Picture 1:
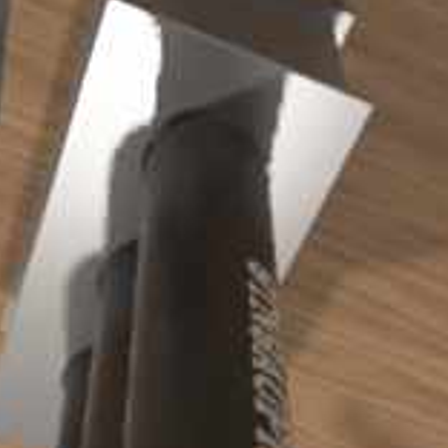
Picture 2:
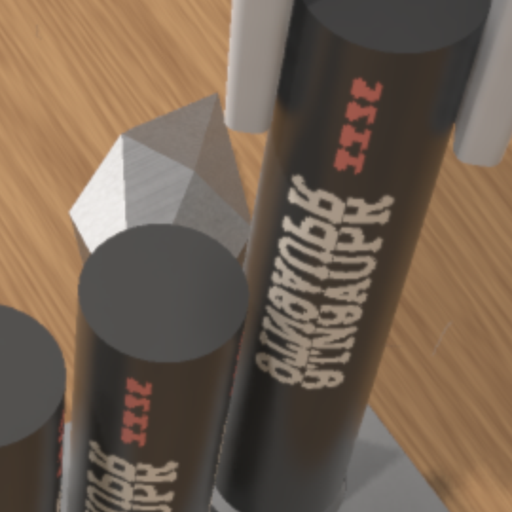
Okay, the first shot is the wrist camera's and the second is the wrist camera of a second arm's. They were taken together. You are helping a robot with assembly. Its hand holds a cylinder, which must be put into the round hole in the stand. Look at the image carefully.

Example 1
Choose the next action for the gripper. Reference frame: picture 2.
It's lined up and straight, so guide it straight in.
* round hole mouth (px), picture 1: (207, 170)
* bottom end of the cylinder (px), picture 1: (207, 178)
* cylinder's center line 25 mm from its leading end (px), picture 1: (207, 259)
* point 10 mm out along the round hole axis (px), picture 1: (207, 200)
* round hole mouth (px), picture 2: (274, 475)
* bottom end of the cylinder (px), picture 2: (276, 465)
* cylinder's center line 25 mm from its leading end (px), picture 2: (298, 377)
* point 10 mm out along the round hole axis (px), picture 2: (282, 442)
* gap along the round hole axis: 2.9 mm
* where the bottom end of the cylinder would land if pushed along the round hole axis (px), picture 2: (274, 475)
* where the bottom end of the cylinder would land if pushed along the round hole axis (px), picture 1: (207, 169)
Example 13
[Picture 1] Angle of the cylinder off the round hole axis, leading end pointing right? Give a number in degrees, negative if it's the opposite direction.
0
